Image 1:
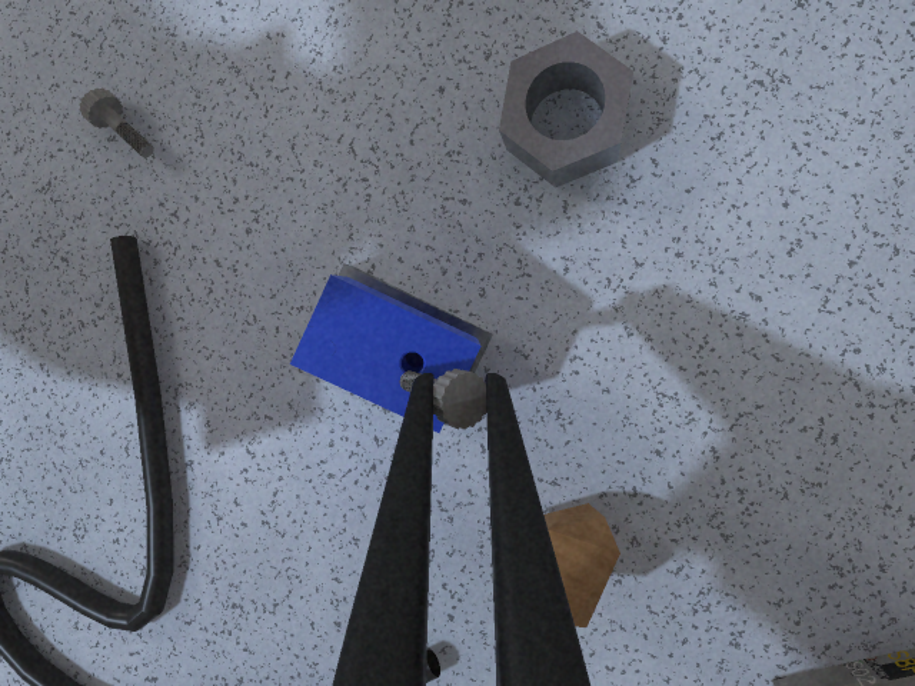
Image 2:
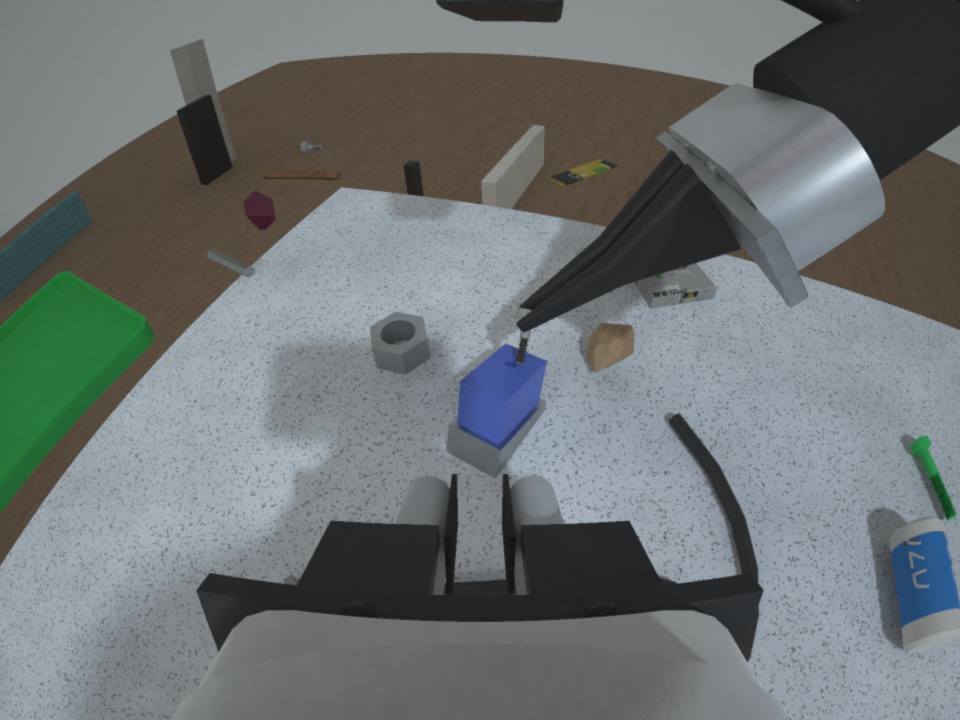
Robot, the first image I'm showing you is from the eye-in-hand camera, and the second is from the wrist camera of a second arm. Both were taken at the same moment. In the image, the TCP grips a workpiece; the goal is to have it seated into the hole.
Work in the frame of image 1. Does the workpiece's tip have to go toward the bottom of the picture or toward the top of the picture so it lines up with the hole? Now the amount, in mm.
3 mm up
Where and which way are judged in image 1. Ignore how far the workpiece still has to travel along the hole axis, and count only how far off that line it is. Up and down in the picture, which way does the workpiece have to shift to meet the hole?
Up
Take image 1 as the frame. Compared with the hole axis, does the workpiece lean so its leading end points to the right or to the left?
Left
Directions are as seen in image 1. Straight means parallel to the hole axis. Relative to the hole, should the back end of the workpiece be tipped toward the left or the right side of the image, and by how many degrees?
Toward the left side, 31.3 degrees
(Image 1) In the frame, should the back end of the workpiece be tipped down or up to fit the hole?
up
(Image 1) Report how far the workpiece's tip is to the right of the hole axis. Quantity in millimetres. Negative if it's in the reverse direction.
-1
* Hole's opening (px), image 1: (412, 363)
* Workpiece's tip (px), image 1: (408, 380)
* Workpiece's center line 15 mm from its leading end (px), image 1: (449, 394)
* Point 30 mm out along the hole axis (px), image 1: (399, 387)
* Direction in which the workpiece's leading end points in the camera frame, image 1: [-0.53, -0.11, 0.84]
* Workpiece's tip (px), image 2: (519, 363)
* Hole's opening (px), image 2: (511, 363)
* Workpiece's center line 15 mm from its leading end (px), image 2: (527, 324)
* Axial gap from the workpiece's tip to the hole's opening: 1 mm
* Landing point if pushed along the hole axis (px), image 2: (519, 365)
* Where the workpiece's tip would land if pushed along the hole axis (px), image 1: (408, 379)
